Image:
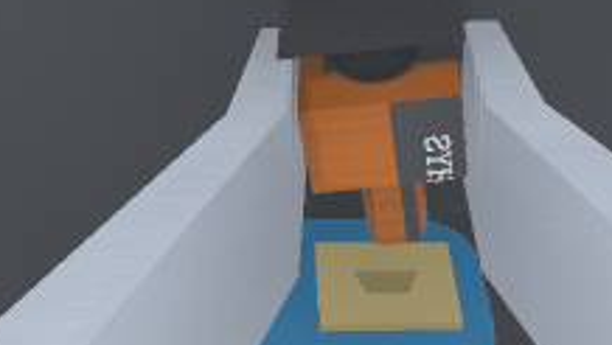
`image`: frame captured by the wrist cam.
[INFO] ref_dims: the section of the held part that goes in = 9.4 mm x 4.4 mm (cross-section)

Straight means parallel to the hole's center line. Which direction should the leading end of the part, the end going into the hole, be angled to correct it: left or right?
left

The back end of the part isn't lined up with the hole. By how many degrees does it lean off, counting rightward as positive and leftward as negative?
-11°

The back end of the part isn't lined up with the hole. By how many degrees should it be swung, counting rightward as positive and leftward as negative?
+11°

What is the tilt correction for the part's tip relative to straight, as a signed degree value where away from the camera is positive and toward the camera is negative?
-2°

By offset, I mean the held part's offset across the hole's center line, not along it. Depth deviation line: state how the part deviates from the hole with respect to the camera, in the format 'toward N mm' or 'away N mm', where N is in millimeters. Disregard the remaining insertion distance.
away 1.1 mm

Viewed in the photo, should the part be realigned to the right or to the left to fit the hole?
Left

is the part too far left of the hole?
no
